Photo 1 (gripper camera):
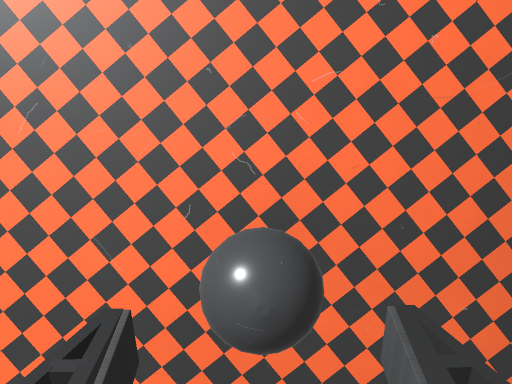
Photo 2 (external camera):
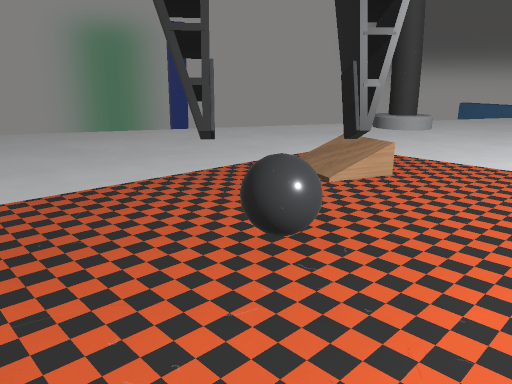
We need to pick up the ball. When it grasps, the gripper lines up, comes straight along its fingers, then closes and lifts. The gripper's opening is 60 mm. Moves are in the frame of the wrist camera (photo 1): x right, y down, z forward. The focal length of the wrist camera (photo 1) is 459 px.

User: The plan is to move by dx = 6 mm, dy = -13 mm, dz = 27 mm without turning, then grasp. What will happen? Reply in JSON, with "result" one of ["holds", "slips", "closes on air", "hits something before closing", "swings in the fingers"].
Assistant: {"result": "holds"}

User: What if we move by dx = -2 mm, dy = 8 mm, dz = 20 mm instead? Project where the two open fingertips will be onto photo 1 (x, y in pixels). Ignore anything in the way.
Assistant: (148, 343) and (358, 340)

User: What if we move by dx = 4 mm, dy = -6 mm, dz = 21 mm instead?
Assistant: (168, 290) and (376, 288)

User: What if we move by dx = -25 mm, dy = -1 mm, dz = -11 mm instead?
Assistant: (7, 347) and (283, 344)

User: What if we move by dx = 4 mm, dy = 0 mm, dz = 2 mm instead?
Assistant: (155, 333) and (399, 330)

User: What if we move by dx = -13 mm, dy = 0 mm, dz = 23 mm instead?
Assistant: (111, 311) and (316, 309)

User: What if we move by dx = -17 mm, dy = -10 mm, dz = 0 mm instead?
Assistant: (67, 293) and (314, 290)

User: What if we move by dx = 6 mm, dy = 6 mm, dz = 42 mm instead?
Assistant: (185, 313) and (366, 311)
